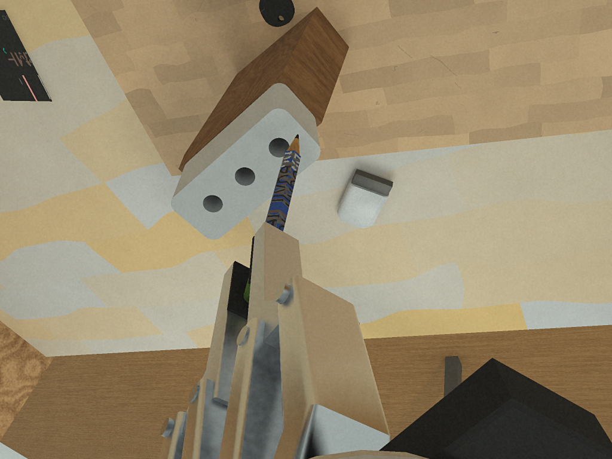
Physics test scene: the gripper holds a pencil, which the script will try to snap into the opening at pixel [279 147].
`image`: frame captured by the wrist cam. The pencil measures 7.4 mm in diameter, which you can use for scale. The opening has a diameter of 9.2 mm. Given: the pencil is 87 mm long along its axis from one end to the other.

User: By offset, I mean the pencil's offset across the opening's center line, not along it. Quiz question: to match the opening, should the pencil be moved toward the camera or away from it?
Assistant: Away from it

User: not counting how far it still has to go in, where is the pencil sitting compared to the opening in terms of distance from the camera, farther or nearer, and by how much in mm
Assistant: nearer, 8.6 mm

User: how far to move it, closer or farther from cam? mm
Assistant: farther, 8.6 mm

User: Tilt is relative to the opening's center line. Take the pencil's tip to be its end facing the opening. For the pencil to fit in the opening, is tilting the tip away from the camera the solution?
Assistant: Yes

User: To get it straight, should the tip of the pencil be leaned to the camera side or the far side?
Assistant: Lean it 13° to the far side.

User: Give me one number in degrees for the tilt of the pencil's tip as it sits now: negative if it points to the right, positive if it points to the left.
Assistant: -10°

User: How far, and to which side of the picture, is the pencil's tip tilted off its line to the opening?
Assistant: 10° to the right

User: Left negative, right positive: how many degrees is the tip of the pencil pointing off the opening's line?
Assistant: 10°

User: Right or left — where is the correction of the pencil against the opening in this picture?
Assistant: Left

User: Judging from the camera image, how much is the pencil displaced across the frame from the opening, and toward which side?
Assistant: 8.1 mm toward the right

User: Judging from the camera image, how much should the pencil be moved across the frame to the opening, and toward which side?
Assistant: 8.1 mm toward the left
